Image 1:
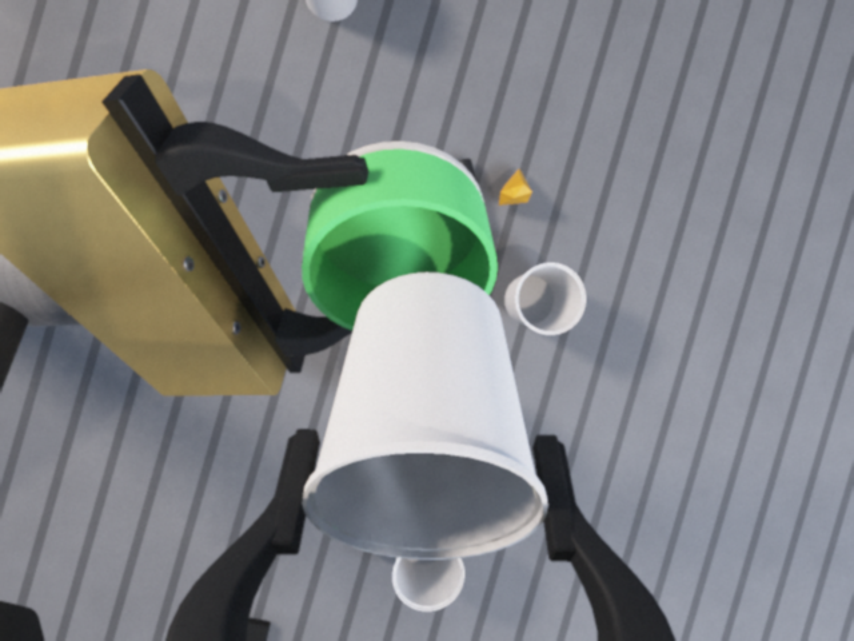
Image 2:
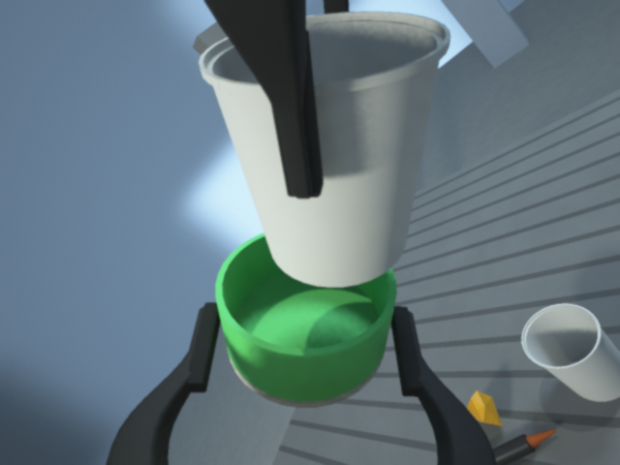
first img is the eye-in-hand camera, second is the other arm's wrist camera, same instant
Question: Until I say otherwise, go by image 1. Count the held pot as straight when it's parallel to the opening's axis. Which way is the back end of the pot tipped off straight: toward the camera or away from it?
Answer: The back end is tipped toward the camera.

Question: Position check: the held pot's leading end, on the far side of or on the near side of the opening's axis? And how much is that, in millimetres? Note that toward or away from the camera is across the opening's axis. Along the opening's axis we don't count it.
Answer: Far side, 10 mm

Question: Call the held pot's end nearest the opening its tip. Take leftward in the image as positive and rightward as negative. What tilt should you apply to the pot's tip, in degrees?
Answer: 4.8°

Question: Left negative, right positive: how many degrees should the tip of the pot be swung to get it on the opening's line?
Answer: -4.8°

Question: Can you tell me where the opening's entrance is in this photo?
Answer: (400, 279)

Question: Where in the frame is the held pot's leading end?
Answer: (428, 328)

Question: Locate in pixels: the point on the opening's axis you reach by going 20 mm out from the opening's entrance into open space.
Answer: (403, 326)

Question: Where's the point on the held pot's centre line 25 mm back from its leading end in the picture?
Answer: (427, 390)

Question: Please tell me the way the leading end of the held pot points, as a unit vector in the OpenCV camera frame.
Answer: [0.02, -0.70, 0.71]

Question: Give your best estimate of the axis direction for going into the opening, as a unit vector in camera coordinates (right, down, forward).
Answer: [-0.07, -0.77, 0.64]

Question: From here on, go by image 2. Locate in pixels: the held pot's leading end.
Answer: (336, 234)

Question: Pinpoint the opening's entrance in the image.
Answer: (306, 277)

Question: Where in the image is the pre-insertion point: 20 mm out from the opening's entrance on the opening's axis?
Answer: (306, 232)

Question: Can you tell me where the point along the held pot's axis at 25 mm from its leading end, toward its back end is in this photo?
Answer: (331, 173)

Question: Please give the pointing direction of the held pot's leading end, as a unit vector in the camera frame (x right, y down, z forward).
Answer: [0.11, 0.75, 0.66]

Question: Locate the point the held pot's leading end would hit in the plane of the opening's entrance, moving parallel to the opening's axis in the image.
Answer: (334, 264)

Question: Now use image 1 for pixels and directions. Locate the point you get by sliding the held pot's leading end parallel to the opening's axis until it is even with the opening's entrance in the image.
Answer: (425, 296)

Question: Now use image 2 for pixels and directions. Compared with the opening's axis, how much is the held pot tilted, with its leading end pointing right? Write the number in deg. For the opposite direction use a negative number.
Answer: 6.1

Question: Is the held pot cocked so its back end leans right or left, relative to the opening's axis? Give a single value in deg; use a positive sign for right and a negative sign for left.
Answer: -6.1
